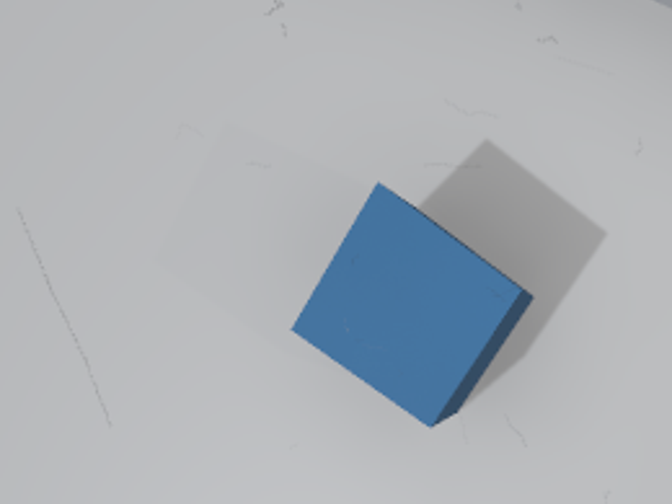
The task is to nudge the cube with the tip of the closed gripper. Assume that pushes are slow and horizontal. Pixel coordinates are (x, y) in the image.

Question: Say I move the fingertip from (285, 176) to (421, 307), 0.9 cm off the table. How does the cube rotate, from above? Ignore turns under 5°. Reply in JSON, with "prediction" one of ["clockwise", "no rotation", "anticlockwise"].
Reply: {"prediction": "no rotation"}
